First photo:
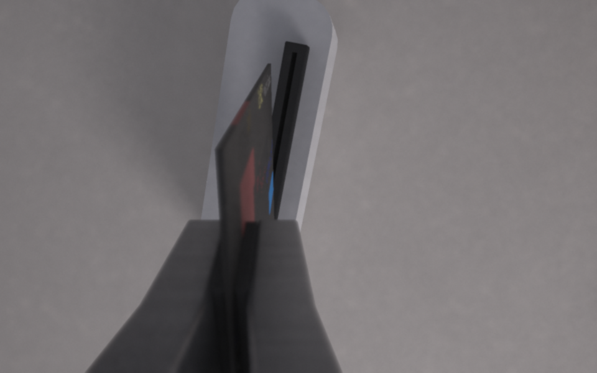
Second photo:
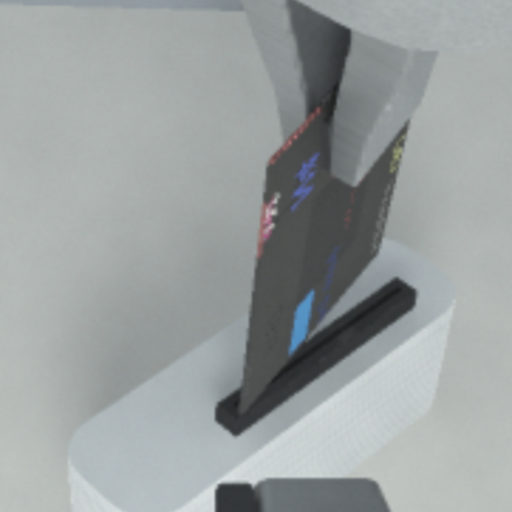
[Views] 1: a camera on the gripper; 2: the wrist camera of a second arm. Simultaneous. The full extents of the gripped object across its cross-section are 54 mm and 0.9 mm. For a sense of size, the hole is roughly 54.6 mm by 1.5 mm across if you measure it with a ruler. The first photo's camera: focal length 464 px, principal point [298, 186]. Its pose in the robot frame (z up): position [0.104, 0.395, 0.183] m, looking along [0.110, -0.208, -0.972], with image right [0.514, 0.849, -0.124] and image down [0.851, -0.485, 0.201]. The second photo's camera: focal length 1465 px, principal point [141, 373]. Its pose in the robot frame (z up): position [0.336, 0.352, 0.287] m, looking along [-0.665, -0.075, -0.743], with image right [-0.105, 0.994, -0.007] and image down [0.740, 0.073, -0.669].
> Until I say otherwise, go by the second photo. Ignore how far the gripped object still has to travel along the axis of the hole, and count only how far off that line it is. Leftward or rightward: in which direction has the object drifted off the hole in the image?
Leftward

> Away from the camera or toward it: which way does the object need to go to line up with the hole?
away

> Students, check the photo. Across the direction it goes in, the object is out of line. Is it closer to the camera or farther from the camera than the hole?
Closer

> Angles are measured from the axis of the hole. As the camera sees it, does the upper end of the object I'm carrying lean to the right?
Yes

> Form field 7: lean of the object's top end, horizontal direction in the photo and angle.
Right, 2°

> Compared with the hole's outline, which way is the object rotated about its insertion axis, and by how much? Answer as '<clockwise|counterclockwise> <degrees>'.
counterclockwise 10

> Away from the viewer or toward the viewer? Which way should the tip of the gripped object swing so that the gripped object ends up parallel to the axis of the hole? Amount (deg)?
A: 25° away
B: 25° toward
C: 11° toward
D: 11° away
C

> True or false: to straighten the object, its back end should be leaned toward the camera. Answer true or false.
false
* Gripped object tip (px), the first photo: [271, 157]
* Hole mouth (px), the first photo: [278, 143]
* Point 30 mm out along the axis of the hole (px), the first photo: [258, 156]
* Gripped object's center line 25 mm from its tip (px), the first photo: [265, 187]
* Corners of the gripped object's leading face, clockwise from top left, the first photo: [267, 68], [271, 68], [274, 235], [271, 235]
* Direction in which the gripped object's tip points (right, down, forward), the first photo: [0.00, -0.35, 0.94]
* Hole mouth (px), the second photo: [320, 345]
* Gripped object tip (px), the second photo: [310, 331]
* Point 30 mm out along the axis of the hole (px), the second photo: [332, 248]
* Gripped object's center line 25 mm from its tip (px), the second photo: [322, 266]
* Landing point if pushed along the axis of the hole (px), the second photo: [308, 352]
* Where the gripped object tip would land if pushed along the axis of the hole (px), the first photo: [275, 154]
